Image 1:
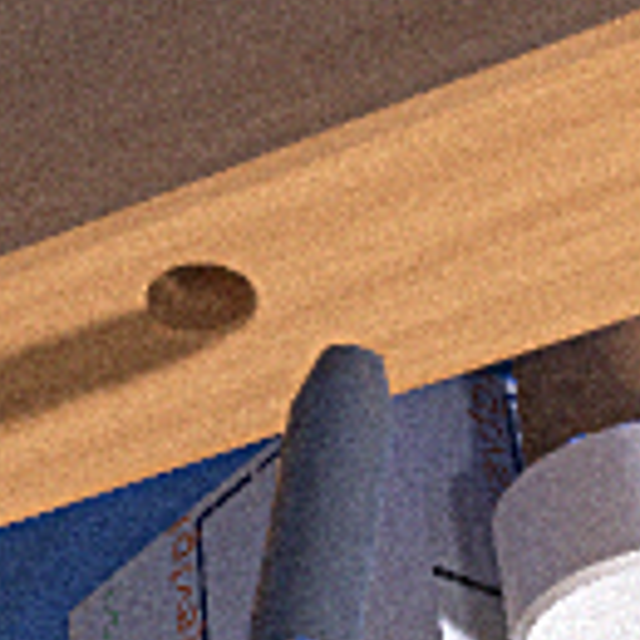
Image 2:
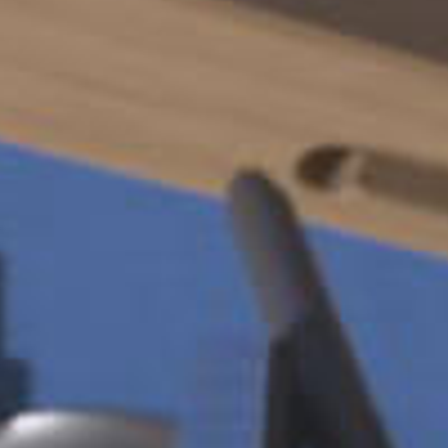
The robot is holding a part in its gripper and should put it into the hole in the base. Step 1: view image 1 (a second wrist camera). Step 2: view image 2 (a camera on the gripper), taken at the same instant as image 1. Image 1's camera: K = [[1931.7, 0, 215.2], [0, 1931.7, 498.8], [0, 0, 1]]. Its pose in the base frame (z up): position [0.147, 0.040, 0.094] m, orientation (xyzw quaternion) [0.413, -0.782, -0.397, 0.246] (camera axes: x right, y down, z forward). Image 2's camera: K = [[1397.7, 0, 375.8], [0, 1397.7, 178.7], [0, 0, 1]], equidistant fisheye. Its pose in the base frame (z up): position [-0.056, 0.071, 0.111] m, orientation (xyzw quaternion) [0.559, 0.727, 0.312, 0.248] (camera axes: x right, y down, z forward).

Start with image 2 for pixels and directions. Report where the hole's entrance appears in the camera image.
[332, 172]
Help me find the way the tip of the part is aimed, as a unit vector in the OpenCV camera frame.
[-0.33, -0.69, 0.64]
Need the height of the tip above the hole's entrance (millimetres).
7 mm
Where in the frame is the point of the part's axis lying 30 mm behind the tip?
[335, 409]
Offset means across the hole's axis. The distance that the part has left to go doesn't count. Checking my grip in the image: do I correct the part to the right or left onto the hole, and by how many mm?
Right, 9 mm
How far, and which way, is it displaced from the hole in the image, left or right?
9 mm left
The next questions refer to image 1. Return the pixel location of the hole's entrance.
[198, 303]
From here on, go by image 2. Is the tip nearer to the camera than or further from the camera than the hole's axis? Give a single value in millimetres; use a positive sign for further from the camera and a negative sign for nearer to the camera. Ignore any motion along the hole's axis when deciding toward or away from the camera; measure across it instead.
-5
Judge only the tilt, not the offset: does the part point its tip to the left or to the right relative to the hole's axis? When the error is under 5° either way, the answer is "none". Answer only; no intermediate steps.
Left
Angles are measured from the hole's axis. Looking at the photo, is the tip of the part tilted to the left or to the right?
To the left.
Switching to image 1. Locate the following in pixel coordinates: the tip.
[352, 358]
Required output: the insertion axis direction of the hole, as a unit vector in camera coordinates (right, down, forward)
[-0.06, -0.82, 0.56]
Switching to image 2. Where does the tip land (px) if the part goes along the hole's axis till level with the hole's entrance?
[252, 133]
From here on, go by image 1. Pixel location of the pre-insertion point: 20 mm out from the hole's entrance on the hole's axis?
[213, 535]
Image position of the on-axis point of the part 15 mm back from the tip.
[317, 562]
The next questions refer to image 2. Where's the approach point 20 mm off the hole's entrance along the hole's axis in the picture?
[325, 314]
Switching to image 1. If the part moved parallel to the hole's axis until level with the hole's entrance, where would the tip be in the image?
[342, 276]
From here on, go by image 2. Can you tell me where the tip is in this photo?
[247, 182]
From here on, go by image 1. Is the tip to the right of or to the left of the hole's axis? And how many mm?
Right, 10 mm
